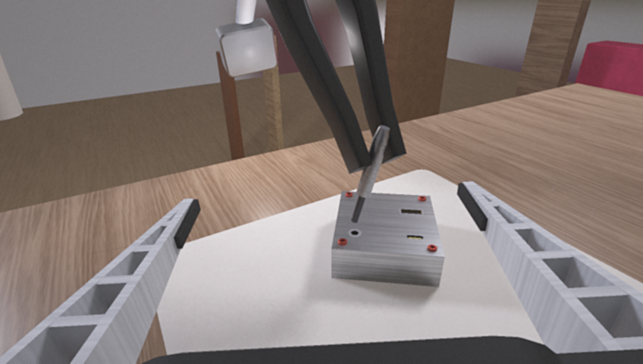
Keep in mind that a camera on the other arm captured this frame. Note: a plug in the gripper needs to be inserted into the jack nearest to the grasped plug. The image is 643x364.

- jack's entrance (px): (354, 232)
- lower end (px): (354, 221)
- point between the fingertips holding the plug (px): (377, 164)
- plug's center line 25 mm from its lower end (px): (366, 182)
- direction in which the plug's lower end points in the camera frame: [-0.22, 0.86, 0.47]
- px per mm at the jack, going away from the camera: 1.1
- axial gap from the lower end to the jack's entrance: 8.0 mm
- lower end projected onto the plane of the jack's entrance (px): (353, 233)

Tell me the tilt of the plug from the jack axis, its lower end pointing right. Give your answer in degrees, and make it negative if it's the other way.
-13.6

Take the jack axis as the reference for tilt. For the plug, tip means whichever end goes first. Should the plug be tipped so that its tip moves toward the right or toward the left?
Its tip should move toward the right.
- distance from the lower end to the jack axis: 0.8 mm
